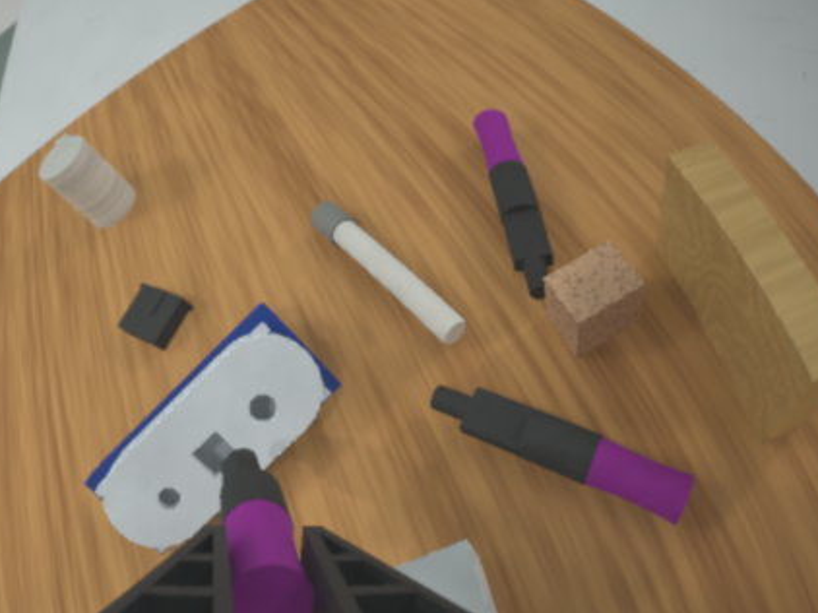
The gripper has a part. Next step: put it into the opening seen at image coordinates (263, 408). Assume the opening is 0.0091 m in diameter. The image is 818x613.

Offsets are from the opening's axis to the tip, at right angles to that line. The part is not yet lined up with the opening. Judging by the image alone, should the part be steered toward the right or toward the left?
Toward the right

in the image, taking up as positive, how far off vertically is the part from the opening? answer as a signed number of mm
-11.6 mm
